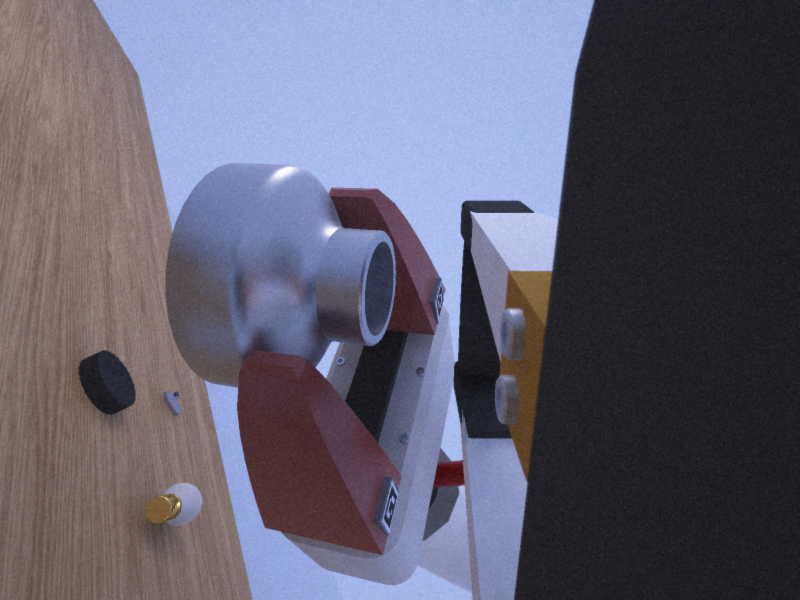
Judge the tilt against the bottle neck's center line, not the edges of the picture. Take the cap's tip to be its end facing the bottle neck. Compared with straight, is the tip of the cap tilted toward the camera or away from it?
The tip is tilted 6° toward the camera.
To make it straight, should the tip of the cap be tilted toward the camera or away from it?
The tip should be tilted 6° away from the camera.
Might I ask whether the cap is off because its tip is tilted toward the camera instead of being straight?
Yes
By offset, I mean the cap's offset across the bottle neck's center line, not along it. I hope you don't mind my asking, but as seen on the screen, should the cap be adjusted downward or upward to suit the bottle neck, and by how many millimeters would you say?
Upward, 3.2 mm
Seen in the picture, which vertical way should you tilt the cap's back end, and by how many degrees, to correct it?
Down, 3°
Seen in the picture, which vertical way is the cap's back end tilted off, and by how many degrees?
Up, 3°
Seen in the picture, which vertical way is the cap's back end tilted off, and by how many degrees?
Up, 3°
